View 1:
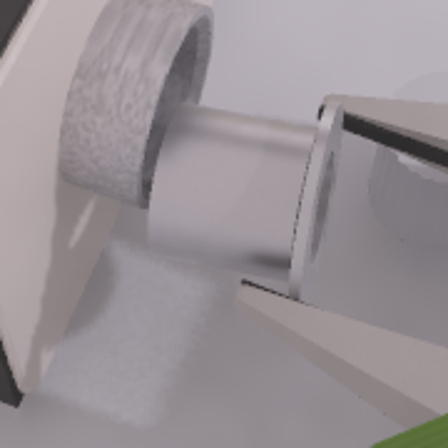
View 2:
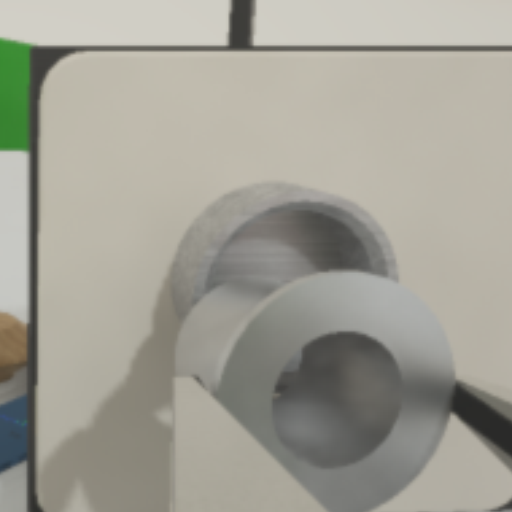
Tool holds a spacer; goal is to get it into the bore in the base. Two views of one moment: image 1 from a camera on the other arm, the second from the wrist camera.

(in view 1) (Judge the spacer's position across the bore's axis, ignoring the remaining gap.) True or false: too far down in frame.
True
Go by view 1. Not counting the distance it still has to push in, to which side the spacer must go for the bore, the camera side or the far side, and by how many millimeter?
To the camera side, 4.7 mm.
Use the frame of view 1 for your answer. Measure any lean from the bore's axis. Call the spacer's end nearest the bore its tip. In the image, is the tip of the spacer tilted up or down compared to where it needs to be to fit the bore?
down
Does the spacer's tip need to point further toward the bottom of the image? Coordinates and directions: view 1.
No
